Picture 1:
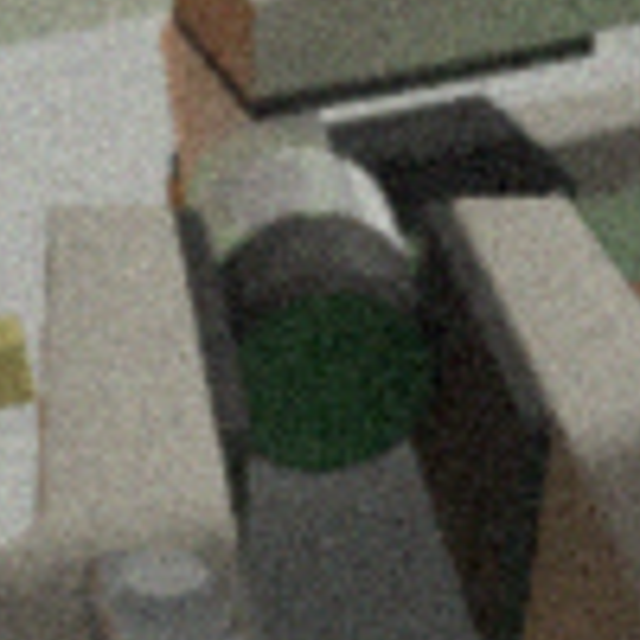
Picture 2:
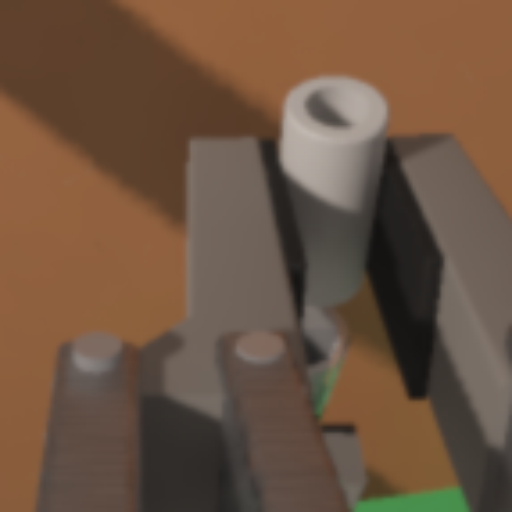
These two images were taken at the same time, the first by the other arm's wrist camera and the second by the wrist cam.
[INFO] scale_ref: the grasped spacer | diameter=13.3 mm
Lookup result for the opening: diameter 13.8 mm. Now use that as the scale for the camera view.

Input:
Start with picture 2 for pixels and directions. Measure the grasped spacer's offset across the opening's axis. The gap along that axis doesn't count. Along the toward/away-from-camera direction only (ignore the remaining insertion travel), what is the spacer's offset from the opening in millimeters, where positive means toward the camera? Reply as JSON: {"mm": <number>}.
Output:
{"mm": -0.8}
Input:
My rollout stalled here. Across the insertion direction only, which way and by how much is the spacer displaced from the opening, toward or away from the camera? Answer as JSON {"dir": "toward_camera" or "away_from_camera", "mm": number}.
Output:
{"dir": "away_from_camera", "mm": 0.8}
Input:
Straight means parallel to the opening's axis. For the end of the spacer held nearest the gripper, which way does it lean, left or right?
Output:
left
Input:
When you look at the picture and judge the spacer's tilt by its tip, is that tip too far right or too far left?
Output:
The tip is too far right.
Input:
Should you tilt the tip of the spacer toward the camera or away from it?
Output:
toward
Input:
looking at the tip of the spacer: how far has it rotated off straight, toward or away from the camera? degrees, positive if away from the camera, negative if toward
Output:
+2.6°
